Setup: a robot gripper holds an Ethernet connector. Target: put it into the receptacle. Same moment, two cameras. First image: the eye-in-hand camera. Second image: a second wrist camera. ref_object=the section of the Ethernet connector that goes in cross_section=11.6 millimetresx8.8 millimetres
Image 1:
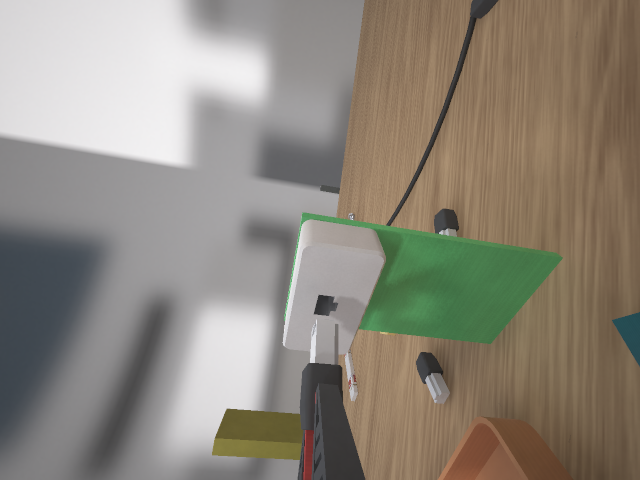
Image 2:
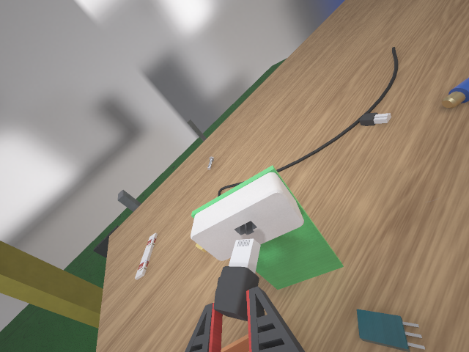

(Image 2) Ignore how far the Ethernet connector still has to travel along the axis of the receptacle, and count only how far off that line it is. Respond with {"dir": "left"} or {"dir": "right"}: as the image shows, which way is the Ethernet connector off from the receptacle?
{"dir": "right"}

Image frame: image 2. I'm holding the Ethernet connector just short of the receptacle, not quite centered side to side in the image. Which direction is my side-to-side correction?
Leftward.

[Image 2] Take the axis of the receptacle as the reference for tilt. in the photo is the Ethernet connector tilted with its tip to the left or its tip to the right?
right

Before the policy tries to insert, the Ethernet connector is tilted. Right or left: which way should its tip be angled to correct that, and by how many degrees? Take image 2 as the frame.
Left, 18 degrees

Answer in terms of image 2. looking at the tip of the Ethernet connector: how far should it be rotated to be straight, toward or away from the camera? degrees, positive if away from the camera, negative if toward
+12°

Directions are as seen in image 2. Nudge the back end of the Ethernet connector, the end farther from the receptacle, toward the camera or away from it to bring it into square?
Toward the camera

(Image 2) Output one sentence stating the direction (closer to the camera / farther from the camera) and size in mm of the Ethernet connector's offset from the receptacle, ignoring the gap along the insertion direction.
The Ethernet connector is 2 mm closer to the camera.

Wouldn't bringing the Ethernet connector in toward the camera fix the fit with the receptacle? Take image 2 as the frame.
No
